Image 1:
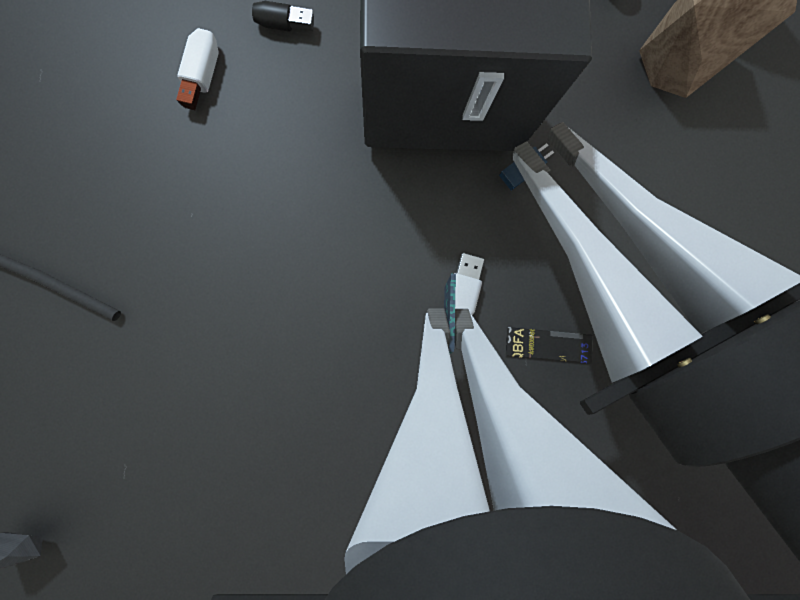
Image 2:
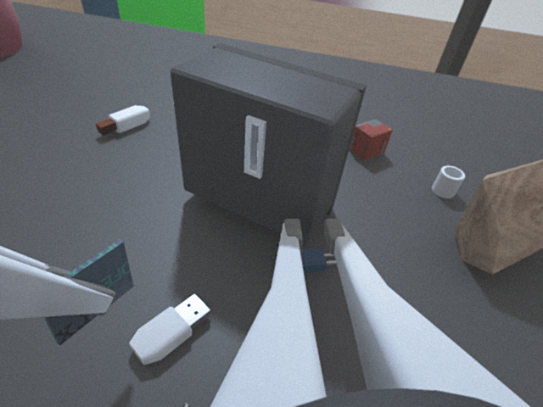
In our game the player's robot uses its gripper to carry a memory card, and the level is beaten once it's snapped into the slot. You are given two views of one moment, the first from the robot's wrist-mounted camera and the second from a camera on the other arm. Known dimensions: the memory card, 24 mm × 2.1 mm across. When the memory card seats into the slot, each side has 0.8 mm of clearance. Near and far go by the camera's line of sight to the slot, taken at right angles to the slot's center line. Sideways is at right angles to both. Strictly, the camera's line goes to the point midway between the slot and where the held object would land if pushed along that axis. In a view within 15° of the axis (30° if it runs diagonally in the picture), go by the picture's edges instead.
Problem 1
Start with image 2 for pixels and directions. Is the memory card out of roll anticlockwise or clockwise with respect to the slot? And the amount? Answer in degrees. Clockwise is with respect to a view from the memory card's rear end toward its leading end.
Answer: 4° anticlockwise

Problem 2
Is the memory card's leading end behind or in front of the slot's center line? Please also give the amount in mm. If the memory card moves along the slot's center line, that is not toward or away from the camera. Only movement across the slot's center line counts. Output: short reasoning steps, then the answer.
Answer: Image 2: leading end at (127, 263), slot at (253, 149)
Image 1: leading end at (449, 280), slot at (481, 101)
Let g be the gap along the axis, d the offset away from image 2's camera, and s the offset downward in image 2
s ≈ -0.1 mm
In image 2 it looks 64.8 mm out along the axis: 0.69 g + 0.73 d = 64.8
In image 1 it looks -15.0 mm across the axis (right is positive): -0.78 d + 0.63 s = -15.0
Solving: g = 73.7 mm, d = 19.2 mm
Final answer: 19.2 mm behind

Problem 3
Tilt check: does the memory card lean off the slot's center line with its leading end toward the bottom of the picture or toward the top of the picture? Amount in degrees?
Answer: 6° down
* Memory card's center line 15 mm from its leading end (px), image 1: (449, 314)
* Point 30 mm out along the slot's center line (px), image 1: (482, 170)
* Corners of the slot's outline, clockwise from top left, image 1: (485, 82), (494, 82), (478, 117), (470, 116)
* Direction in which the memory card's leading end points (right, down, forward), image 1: [0.05, -0.98, 0.19]
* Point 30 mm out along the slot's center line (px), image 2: (217, 182)
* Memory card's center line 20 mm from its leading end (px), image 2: (80, 298)
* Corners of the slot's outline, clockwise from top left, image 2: (250, 124), (258, 127), (255, 172), (248, 169)
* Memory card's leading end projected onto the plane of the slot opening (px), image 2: (233, 167)
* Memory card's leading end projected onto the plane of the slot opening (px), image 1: (448, 119)

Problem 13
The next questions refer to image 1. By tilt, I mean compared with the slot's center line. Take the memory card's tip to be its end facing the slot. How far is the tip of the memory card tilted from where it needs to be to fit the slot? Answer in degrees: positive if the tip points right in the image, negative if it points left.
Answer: +2°

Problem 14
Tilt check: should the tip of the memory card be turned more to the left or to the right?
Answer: left
